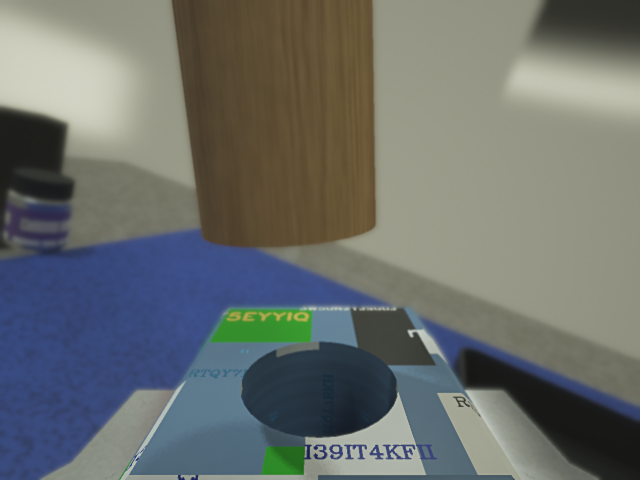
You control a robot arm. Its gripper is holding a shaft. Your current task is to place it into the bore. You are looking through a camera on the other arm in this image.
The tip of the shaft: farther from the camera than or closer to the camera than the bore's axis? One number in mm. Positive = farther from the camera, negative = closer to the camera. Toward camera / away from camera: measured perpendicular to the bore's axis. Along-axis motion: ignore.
-2.5

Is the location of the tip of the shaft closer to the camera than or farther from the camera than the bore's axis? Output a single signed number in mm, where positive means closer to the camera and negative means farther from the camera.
2.5

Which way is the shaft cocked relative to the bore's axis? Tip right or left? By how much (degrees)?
Right, 3.0°

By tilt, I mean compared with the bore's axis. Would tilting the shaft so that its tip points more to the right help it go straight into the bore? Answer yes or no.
no
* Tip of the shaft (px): (290, 226)
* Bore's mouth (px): (319, 379)
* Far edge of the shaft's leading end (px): (293, 213)
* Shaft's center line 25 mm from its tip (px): (276, 35)
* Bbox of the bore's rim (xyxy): [240, 341, 397, 437]
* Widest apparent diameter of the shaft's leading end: 175 px
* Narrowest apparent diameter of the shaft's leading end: 33 px
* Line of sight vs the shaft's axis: 79.2°
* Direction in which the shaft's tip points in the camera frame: [0.05, 0.97, 0.23]
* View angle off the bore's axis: 56.2°
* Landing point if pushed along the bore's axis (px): (293, 389)
